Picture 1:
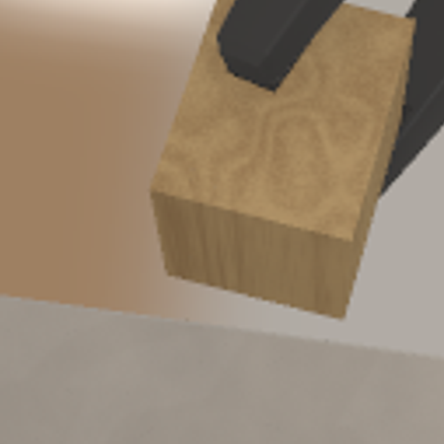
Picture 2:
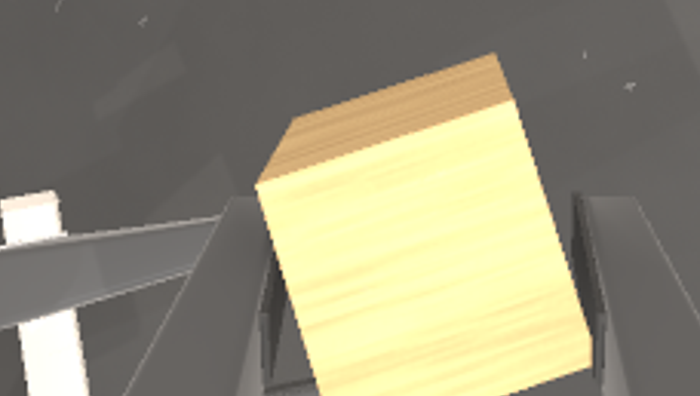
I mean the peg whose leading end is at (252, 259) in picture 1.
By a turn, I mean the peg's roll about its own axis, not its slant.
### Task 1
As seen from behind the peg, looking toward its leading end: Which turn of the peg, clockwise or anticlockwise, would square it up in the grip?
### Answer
clockwise
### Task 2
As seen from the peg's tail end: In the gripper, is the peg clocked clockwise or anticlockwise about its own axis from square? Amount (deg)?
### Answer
anticlockwise, 18 degrees
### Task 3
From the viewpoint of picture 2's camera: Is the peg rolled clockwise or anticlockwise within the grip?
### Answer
anticlockwise
